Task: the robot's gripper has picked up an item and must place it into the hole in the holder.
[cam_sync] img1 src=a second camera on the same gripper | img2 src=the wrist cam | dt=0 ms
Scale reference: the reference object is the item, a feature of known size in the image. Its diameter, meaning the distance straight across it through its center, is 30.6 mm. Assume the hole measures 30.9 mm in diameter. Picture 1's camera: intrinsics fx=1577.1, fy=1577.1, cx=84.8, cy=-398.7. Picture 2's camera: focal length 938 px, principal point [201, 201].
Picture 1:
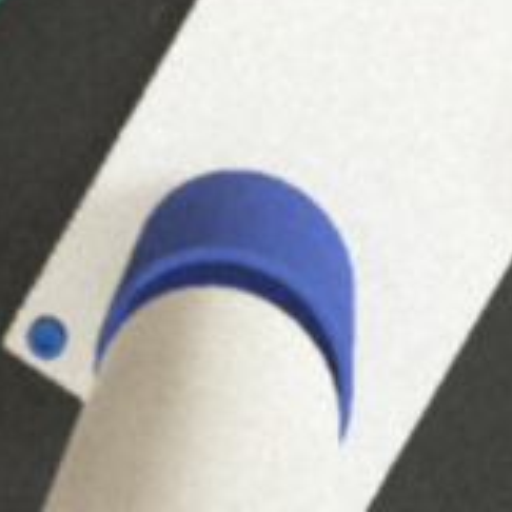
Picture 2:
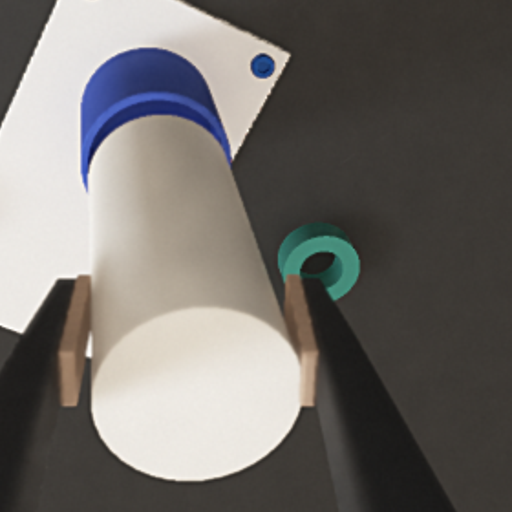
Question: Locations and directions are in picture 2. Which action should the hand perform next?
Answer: It's lined up and straight, so slide it straight in.

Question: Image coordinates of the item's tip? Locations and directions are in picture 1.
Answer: [214, 411]

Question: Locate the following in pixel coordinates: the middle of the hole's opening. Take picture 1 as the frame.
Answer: [221, 380]

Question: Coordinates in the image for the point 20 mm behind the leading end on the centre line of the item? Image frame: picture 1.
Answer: [198, 491]

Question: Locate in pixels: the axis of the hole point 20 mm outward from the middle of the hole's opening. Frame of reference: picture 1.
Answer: [206, 453]

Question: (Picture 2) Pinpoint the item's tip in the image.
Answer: [159, 181]

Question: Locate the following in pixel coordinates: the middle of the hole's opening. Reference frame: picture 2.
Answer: [156, 164]

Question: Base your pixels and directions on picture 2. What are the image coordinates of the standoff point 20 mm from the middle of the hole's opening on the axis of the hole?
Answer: [163, 203]

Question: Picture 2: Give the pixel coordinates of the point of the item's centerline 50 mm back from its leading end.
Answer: [181, 304]

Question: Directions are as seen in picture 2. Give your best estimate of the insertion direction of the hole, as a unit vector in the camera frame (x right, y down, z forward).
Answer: [-0.11, -0.43, 0.90]

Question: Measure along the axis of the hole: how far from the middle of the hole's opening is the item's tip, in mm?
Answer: 9 mm

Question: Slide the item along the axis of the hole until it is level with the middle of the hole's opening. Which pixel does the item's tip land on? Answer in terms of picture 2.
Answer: [156, 164]

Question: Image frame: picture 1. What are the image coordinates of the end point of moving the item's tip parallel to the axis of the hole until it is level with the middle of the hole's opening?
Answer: [221, 380]
